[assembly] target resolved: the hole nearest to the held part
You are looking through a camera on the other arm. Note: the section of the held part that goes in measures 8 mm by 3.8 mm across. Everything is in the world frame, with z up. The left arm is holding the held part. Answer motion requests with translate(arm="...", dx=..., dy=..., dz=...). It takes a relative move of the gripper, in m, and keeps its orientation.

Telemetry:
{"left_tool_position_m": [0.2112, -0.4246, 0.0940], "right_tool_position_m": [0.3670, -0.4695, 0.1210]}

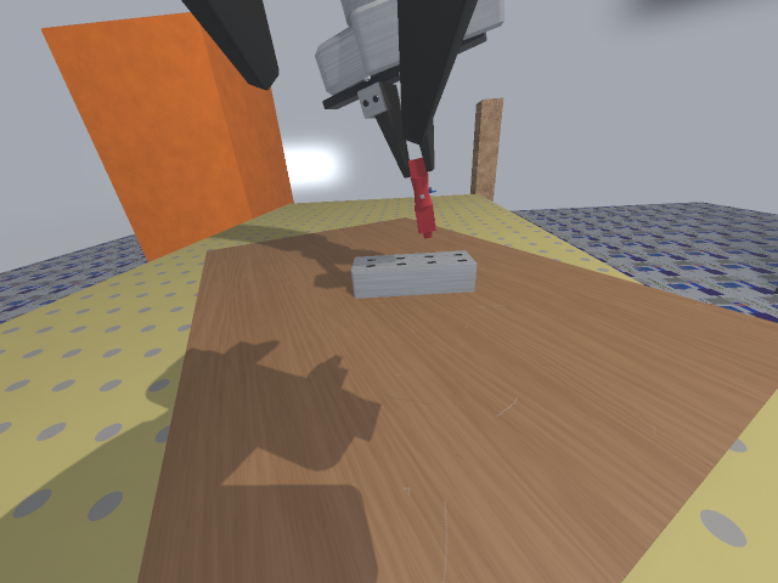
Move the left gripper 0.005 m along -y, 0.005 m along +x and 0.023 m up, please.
translate(arm="left", dx=0.0050, dy=-0.0050, dz=0.0230)
